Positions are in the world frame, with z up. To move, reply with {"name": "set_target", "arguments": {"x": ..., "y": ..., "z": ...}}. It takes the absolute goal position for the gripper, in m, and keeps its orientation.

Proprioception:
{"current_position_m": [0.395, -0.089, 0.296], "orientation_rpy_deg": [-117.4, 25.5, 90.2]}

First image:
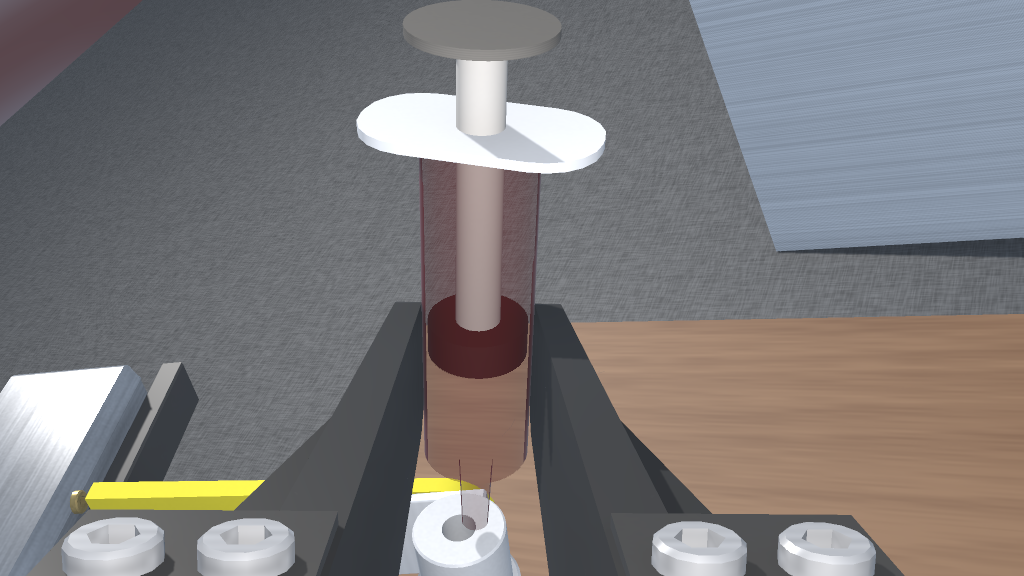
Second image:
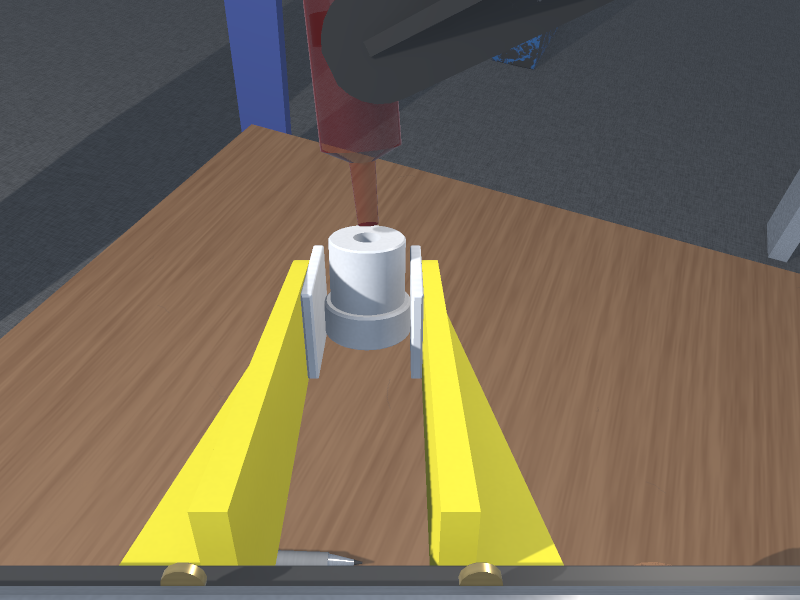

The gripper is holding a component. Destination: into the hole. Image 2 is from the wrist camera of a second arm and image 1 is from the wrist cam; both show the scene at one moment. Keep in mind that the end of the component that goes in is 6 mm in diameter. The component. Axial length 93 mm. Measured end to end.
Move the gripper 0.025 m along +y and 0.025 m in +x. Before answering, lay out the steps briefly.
Now at [0.395, -0.089, 0.296]
Move by [0.025, 0.025, 0.000]
x: 0.395 + 0.025 = 0.420
y: -0.089 + 0.025 = -0.064
z: 0.296 + 0.000 = 0.296
Final answer: {"name": "set_target", "arguments": {"x": 0.420, "y": -0.064, "z": 0.296}}

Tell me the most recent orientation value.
[-117.4, 25.5, 90.2]
